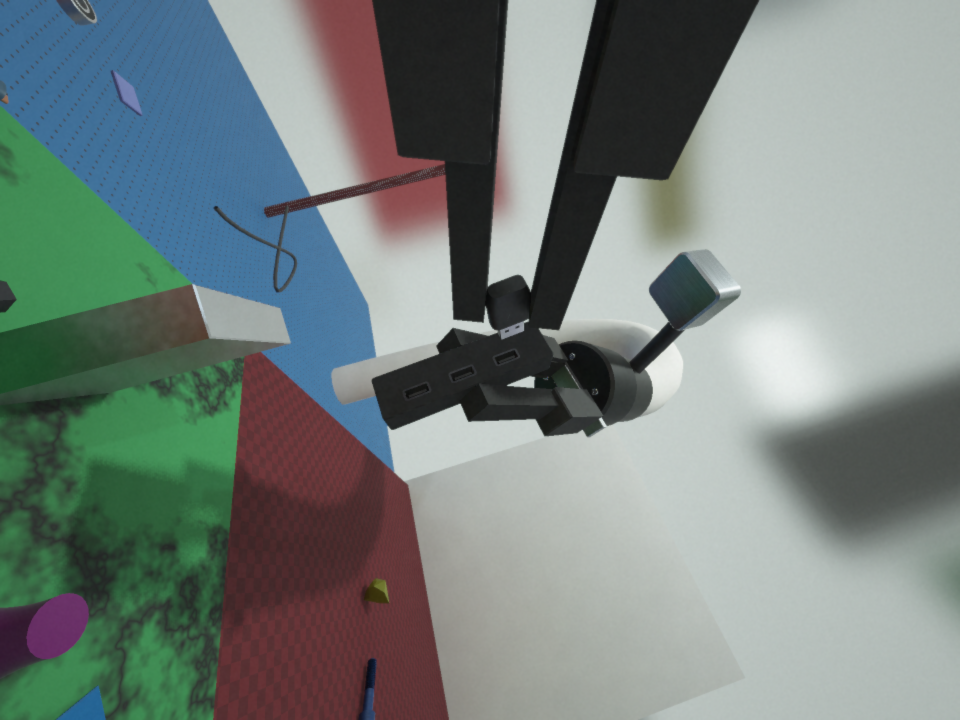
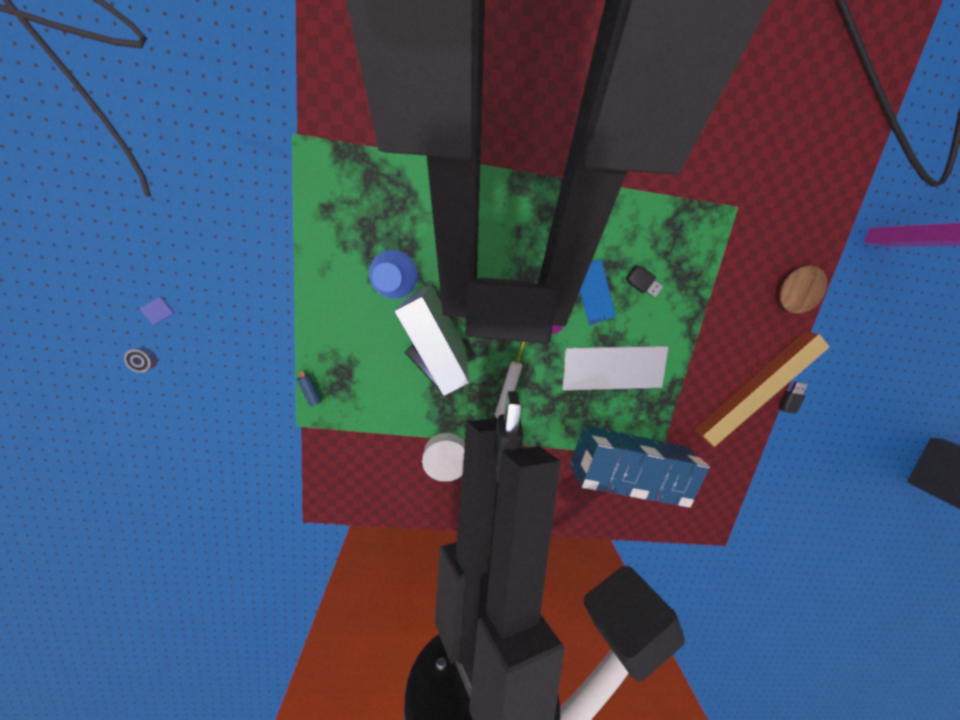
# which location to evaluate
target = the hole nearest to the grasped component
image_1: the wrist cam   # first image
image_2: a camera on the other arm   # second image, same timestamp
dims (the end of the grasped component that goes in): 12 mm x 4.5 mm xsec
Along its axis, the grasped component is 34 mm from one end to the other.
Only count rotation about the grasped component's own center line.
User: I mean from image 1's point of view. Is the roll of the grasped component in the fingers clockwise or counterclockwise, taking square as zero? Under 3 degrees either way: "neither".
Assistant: counterclockwise
